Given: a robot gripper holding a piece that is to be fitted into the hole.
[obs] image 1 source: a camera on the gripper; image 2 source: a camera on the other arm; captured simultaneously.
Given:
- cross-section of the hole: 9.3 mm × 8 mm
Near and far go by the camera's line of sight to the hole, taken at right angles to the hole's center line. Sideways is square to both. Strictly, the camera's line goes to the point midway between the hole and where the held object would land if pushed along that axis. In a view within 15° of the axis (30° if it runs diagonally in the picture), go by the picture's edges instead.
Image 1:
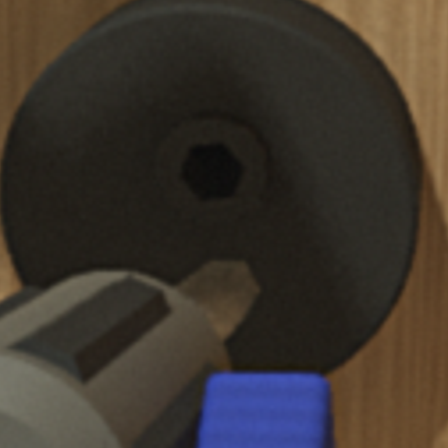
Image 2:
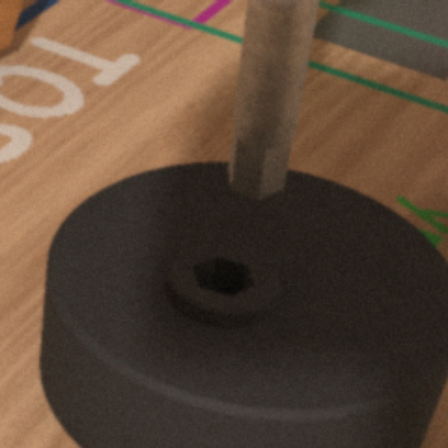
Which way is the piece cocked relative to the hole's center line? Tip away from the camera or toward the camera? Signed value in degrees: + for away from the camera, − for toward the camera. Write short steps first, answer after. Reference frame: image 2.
Tip at (255, 180)
20 mm back along its center line: (273, 67)
If it were straight, that would be at (282, 49)
The difference has a component of 15.4 px toward the camera
At about 3.63 px/mm, that's 15.4 / 3.63 = 4.2 mm
Its tail end leans asin(4.2 / 20) = 12° that way, so its tip points away from the camera
Answer: +12
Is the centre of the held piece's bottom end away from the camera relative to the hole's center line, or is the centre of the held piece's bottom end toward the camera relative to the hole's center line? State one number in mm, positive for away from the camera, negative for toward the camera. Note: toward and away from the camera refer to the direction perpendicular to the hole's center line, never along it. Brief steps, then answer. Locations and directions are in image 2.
Image 2: tip at (255, 180), hole at (223, 275)
Image 1: tip at (228, 287), hole at (211, 171)
Let g be the gap along the axis, d the offset away from image 2's camera, and s the offset to the right in image 2
s ≈ 1.8 mm
In image 2 it looks 14.0 mm out along the axis: 0.81 g + 0.58 d = 14.0
In image 1 it looks 9.5 mm across the axis (right is positive): 0.74 d - 0.67 s = 9.5
Solving: g = 6.9 mm, d = 14.5 mm
Answer: +14.5
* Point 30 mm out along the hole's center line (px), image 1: (169, 249)
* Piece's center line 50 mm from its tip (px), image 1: (137, 369)
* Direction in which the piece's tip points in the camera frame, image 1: [0.10, -0.13, 0.99]
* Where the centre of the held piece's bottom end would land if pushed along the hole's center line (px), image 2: (247, 221)
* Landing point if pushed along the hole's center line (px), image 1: (236, 268)
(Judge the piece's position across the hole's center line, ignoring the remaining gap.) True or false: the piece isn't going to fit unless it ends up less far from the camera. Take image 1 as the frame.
True
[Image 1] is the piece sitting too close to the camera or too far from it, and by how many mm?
too far from the camera, 11.6 mm
